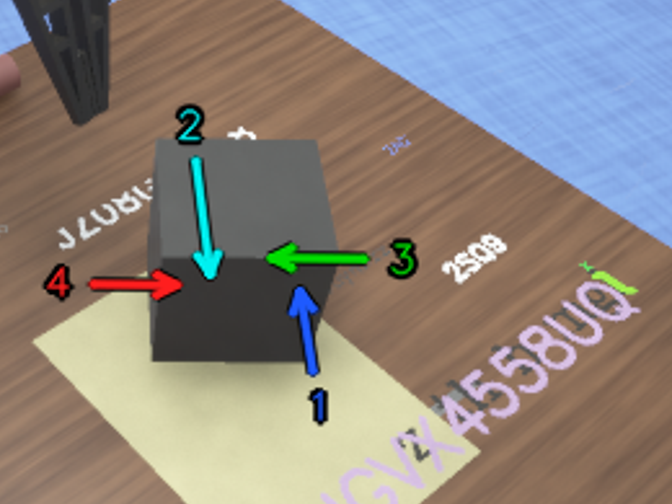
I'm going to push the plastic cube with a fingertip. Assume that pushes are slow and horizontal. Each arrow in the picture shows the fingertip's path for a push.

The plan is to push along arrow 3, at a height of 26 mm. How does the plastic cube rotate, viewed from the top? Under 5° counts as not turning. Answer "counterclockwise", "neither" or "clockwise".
neither
